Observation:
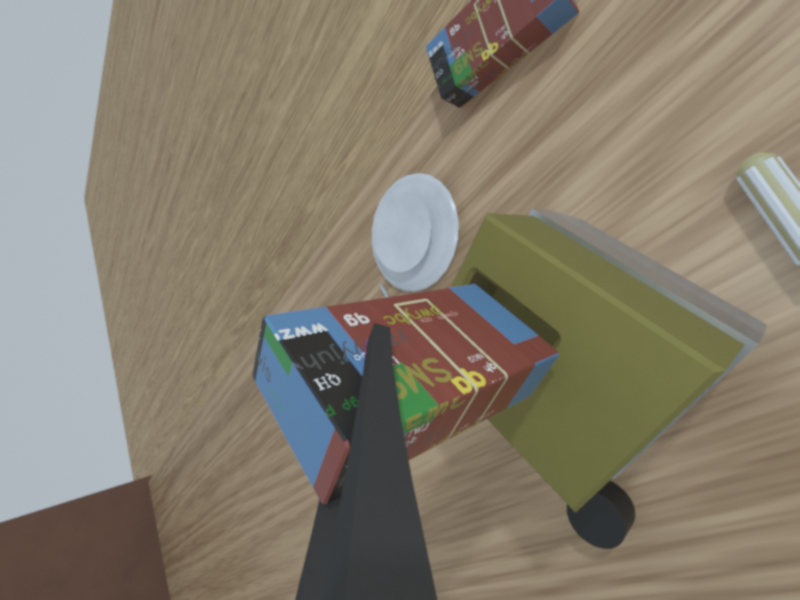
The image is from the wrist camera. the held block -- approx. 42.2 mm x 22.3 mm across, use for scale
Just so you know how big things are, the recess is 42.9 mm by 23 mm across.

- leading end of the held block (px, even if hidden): (500, 337)
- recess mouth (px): (498, 324)
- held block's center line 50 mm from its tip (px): (403, 368)
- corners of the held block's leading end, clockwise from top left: (474, 284), (559, 353), (528, 395), (453, 325)
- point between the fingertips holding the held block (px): (361, 374)
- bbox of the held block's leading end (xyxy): [453, 284, 559, 395]
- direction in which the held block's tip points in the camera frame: [0.74, -0.12, 0.66]
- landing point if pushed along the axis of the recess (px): (509, 334)
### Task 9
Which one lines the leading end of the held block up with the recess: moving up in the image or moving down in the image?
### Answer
up
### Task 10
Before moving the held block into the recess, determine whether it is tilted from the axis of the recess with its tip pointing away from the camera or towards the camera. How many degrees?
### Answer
towards, 1°
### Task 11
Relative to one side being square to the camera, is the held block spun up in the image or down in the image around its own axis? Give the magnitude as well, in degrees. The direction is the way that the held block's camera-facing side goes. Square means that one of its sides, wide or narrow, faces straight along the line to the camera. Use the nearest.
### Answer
up, 35°
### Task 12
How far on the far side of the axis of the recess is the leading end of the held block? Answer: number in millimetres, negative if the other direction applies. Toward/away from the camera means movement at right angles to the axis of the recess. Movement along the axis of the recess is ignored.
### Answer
-4
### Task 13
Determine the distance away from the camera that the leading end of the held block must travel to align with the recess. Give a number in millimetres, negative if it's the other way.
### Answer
4
